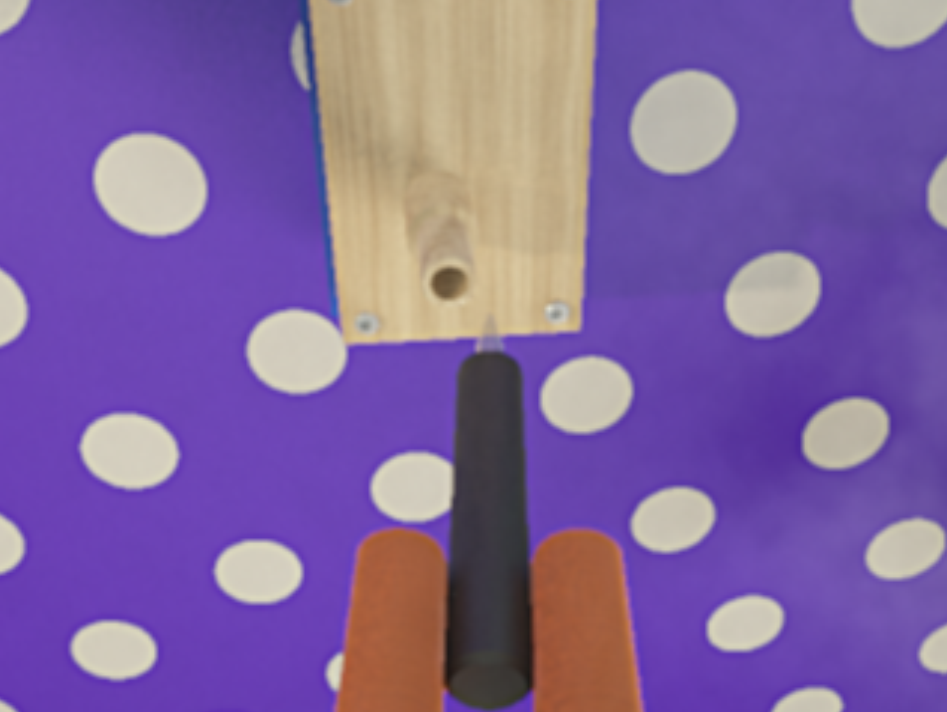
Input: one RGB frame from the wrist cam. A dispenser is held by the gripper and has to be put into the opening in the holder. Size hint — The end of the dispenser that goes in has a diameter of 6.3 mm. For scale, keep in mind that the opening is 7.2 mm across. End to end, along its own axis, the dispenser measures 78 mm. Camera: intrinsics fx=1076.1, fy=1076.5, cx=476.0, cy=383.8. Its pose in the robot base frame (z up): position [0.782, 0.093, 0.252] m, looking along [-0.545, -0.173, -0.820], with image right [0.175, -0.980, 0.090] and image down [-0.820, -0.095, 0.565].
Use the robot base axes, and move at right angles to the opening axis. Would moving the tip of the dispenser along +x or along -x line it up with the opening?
+x
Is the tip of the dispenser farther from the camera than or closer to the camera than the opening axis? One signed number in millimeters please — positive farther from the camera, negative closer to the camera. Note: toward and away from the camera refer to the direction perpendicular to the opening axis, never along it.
3.4
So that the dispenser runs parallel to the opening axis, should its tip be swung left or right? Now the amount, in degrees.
6° left
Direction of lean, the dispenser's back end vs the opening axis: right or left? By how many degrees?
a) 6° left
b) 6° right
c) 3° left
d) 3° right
a
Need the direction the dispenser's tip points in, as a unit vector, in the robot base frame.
[0.06, -0.09, -0.99]
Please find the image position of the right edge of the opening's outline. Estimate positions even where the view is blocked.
(469, 280)
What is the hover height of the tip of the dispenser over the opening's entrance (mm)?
7.6
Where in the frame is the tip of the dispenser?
(489, 315)
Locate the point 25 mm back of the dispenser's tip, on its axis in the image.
(489, 404)
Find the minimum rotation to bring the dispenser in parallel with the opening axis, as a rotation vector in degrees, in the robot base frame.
[5, 4, 0]
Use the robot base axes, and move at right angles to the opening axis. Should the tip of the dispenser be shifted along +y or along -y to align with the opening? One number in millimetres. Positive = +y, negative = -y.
6.8
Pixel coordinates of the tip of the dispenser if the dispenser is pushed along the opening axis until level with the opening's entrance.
(485, 294)
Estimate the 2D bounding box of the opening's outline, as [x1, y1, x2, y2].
[429, 265, 469, 301]
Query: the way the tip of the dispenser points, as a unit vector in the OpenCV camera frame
[0.01, -0.60, 0.80]
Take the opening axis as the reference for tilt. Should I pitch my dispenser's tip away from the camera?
Yes.
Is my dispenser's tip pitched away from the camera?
No.
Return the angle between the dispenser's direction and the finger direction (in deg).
0
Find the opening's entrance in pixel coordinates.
(449, 283)
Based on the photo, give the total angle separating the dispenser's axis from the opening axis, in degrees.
6
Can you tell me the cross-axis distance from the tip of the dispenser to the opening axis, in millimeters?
6.9
